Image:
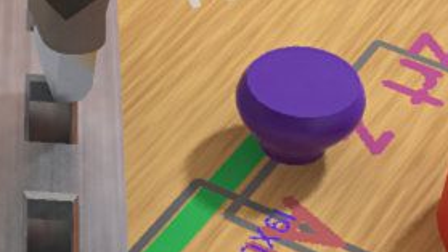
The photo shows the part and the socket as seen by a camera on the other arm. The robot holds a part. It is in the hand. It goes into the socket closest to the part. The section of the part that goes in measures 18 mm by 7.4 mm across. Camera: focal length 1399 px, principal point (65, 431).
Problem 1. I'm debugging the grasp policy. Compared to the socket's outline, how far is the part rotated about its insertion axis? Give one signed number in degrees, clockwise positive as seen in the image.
-15°
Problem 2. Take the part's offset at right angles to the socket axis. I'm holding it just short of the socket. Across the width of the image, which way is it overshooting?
To the right.
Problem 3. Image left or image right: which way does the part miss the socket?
Image right
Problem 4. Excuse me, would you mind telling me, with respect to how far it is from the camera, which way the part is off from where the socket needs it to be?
Too far from the camera
